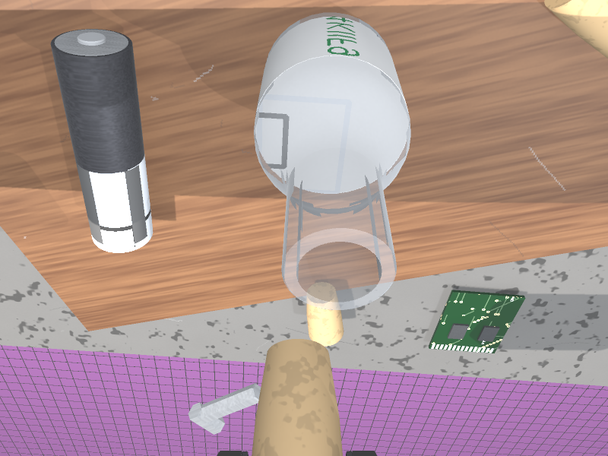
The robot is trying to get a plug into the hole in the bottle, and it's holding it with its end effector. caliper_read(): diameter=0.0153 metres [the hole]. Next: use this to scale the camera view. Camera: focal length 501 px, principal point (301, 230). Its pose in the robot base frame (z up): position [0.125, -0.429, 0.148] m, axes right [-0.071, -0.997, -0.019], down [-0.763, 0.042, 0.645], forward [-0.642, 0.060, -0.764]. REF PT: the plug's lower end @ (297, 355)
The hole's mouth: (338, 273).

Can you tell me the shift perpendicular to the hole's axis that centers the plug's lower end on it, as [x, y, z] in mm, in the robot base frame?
[15.9, -8.4, 0.0]
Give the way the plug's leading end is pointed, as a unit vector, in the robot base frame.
[0.11, 0.01, -0.99]
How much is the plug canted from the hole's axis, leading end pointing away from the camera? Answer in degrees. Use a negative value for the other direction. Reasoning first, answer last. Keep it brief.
If it were straight, the plug would be seen about 54° from end-on
It's seen about 60° from end-on
Its back end leans 60 - 54 = 6° farther from the camera, so its leading end points closer to the camera
=> -6
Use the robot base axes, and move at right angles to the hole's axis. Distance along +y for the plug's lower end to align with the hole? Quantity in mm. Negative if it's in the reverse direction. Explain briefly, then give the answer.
Move right ≈ 7.7 mm, along [-0.05, -1.00, 0.00]
Move farther from the camera ≈ -16.2 mm, along [-1.00, 0.05, 0.00]
y: 7.7 × -1.0 + -16.2 × 0.05 = -8.5 mm
=> -8.5
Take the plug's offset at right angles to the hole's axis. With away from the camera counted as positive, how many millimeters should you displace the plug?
-16.2 mm
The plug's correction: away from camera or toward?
Toward the camera.
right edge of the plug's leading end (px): (329, 355)
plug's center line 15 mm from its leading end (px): (297, 433)
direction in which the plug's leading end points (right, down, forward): [0.00, -0.72, 0.69]
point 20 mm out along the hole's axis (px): (343, 369)
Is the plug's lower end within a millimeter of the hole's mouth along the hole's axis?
no
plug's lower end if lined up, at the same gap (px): (340, 298)
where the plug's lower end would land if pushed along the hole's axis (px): (298, 331)
